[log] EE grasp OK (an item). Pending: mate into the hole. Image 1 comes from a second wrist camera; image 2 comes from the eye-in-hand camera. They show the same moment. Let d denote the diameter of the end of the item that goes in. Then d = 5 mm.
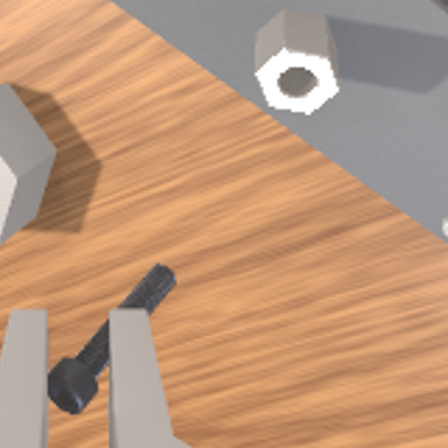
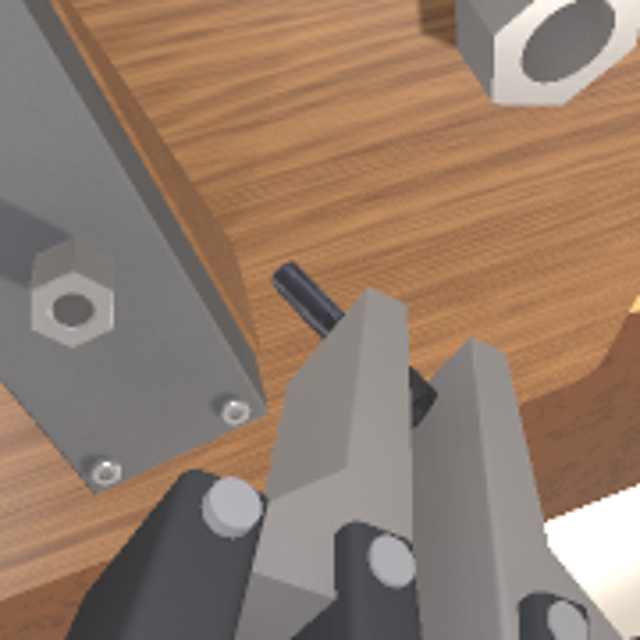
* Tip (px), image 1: (165, 274)
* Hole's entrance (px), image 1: (297, 83)
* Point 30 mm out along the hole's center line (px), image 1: (303, 207)
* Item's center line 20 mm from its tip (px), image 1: (99, 352)
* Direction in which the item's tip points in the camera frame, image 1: [0.59, -0.46, 0.66]
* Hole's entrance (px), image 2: (72, 311)
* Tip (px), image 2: (284, 274)
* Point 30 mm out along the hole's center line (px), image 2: (62, 429)
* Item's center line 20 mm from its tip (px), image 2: (368, 362)
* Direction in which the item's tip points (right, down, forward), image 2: [-0.63, -0.58, 0.52]
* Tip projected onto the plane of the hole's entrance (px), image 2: (264, 214)
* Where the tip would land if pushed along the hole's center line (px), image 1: (173, 193)
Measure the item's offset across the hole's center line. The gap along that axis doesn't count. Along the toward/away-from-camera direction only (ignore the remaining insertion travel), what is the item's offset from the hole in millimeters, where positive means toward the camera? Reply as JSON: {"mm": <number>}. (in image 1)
{"mm": -28.1}
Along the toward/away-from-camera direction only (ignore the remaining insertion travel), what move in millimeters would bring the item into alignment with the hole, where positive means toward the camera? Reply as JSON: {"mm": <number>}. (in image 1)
{"mm": 28.1}
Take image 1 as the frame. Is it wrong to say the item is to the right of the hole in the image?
Yes
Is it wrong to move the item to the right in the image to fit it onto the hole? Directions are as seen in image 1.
No
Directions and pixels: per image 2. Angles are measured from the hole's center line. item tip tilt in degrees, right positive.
-24
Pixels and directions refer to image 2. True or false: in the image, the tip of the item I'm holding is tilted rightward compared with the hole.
False
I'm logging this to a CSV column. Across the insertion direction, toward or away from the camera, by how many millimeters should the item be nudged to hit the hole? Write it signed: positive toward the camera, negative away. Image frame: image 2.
-14.5
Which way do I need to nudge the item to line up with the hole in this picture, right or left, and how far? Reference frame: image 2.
Left, 32.3 mm
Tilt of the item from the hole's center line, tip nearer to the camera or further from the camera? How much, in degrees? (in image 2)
15° nearer
